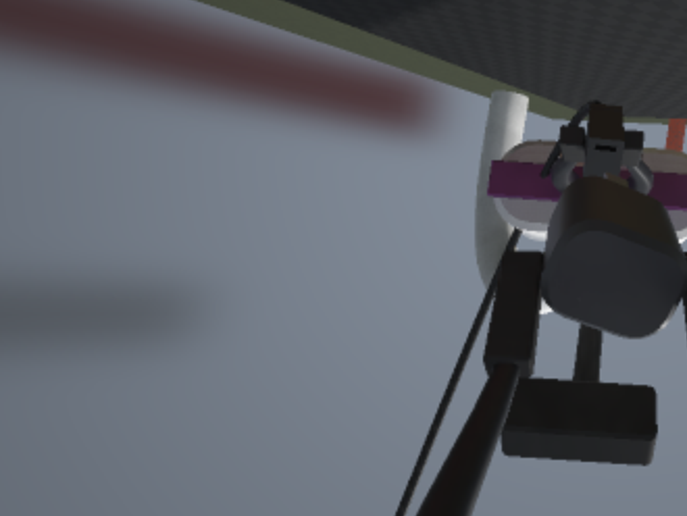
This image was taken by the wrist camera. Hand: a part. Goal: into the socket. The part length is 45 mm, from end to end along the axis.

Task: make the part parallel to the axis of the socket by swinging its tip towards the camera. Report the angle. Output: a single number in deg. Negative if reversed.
15.9

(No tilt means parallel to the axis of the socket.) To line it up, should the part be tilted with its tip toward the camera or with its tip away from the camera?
Tilt it 15.9° with its tip toward the camera.

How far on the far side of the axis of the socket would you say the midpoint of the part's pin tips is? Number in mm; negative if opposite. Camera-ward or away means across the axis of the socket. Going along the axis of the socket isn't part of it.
-4.9

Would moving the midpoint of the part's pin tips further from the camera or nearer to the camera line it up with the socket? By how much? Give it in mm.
4.9 mm further

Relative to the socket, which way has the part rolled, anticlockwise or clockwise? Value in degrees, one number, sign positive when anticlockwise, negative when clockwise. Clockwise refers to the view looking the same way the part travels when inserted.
-17.3

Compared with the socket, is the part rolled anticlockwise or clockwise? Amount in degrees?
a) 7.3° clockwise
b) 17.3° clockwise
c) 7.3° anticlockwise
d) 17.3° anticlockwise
b

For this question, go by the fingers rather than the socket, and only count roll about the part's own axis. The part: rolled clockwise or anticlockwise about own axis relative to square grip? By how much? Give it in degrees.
23.4° clockwise

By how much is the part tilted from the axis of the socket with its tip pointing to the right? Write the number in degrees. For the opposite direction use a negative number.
-2.2

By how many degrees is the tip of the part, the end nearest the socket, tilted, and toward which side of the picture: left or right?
2.2° to the left

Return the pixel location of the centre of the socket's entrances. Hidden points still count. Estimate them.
(603, 164)

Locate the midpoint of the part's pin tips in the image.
(605, 197)

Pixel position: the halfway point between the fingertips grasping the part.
(612, 260)

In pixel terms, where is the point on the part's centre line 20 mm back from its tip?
(609, 229)

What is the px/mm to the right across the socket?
3.1

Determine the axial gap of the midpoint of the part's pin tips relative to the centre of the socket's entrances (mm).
22.9

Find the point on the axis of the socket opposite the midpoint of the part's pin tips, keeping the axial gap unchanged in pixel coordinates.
(603, 211)

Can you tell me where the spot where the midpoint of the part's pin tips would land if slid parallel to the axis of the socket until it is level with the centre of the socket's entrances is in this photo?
(604, 152)
